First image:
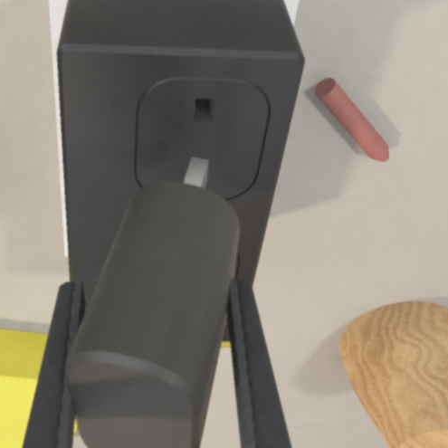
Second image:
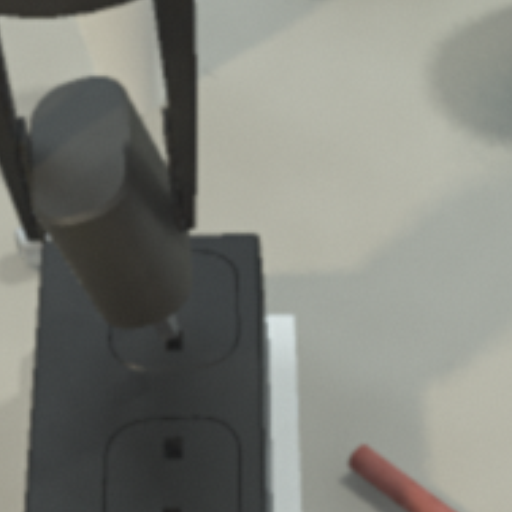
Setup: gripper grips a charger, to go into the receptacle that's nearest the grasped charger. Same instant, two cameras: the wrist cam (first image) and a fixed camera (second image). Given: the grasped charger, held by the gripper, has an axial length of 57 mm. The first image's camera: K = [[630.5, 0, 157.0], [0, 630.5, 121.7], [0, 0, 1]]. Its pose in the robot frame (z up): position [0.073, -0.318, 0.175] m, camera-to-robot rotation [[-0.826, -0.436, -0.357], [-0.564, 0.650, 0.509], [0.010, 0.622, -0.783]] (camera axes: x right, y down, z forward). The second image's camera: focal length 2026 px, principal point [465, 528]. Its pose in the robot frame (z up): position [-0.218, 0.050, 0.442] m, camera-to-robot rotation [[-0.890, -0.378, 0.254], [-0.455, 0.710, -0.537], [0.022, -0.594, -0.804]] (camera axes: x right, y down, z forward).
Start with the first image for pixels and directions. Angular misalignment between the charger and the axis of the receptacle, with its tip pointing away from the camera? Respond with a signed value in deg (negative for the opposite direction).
-1
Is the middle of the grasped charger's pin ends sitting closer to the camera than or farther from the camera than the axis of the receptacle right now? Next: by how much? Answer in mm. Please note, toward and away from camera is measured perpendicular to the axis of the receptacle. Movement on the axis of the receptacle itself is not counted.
Farther, 7.0 mm
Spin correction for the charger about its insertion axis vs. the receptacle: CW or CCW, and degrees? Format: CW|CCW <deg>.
CW 3
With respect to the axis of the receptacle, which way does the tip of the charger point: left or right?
Right
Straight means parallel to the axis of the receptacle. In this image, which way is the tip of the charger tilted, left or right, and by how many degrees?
Right, 16 degrees
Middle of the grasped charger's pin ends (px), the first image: [198, 198]
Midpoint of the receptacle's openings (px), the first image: [199, 144]
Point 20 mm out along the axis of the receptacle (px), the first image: [205, 200]
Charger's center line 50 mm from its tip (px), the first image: [143, 387]
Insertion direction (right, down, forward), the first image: [-0.01, -0.62, 0.78]
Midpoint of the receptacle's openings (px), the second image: [174, 308]
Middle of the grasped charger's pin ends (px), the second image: [167, 296]
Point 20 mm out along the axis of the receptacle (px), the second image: [167, 254]
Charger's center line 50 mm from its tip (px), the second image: [90, 166]
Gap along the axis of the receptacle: 12.2 mm
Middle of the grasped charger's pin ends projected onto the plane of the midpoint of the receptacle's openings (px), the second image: [172, 329]
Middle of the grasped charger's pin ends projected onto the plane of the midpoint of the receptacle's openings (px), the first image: [195, 164]
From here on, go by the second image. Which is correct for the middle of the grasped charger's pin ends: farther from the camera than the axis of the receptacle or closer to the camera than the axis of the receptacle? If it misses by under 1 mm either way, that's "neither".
Closer
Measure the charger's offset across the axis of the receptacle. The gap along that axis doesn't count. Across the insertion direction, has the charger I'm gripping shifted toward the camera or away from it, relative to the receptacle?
It has shifted toward the camera.
